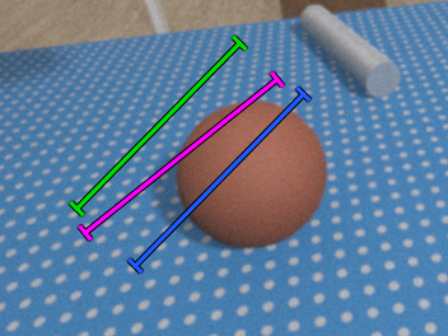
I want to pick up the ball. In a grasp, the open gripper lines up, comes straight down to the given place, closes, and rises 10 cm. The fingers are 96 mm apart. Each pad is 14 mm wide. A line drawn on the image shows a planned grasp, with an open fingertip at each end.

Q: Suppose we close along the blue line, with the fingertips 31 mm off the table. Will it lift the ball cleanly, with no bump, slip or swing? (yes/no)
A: yes
